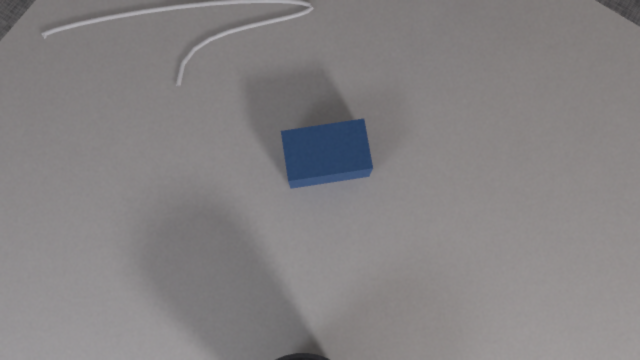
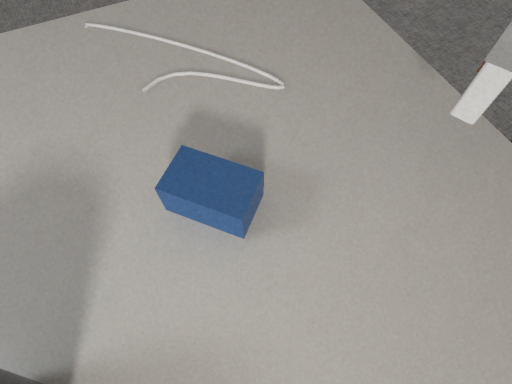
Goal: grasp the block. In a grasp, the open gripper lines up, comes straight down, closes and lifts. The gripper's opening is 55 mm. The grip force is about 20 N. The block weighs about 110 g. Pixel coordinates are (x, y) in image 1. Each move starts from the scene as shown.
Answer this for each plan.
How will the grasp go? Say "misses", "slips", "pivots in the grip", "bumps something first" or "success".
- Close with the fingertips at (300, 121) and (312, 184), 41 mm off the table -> misses
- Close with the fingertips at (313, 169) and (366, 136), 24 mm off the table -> bumps something first
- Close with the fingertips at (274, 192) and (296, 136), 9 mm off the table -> bumps something first
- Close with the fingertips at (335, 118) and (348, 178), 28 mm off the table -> success
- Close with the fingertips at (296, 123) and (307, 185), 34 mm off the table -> success
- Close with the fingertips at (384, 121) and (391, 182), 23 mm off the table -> misses
